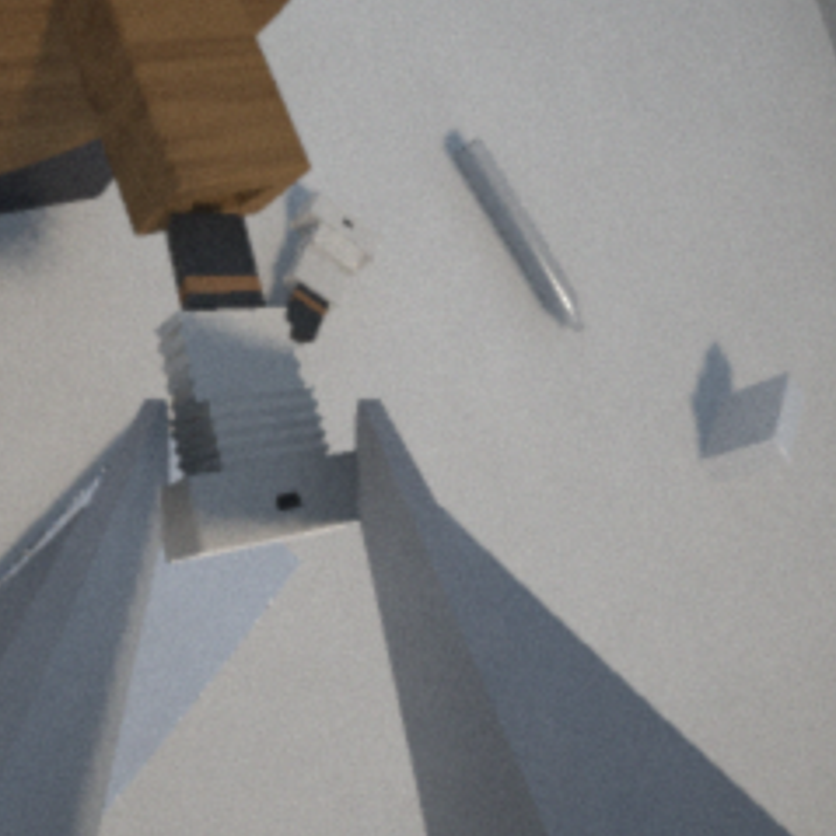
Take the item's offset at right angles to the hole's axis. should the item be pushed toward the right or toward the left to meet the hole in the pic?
toward the right
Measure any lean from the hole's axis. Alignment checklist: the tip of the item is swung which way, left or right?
right
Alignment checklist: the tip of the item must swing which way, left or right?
left
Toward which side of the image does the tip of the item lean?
Right
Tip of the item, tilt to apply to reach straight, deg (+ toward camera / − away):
7°
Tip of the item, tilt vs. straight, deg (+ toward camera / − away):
-7°
